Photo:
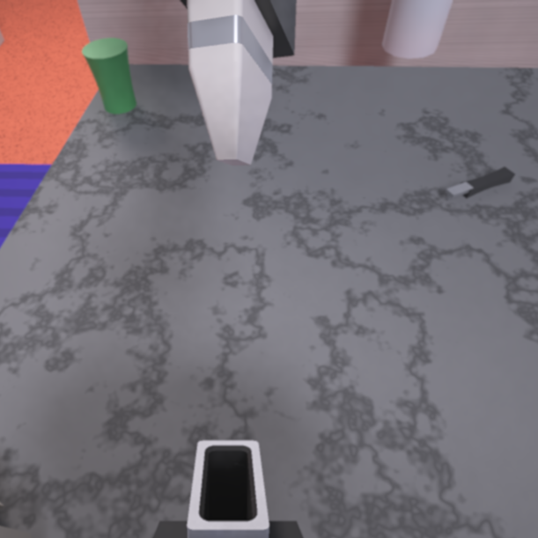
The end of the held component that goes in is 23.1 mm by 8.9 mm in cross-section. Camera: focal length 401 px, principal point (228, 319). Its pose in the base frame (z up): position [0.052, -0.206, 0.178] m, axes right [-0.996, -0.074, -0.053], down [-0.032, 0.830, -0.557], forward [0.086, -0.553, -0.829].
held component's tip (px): (234, 162)
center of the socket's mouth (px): (228, 478)
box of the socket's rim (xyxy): [202, 447, 253, 518]
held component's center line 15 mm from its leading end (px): (234, 73)
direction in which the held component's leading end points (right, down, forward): [0.00, 0.97, 0.26]
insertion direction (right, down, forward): [0.00, 0.97, 0.26]
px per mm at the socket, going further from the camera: 2.9
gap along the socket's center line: 65.4 mm
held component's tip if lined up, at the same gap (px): (228, 159)
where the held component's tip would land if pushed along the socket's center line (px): (233, 464)
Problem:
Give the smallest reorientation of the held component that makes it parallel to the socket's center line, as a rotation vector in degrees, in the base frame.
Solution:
[0, 0, 0]
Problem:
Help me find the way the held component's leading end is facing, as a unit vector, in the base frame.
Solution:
[-0.01, 0.66, -0.75]
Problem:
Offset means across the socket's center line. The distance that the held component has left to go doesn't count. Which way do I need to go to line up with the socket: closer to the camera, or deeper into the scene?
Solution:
Closer to the camera.
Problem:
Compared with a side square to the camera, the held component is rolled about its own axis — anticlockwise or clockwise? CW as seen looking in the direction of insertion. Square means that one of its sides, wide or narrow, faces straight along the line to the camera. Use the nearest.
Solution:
clockwise
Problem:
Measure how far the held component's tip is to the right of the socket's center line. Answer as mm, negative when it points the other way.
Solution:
1.2
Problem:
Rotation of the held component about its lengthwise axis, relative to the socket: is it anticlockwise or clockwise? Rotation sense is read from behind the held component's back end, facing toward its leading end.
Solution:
clockwise
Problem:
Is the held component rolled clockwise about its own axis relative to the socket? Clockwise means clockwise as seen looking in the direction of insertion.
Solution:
yes
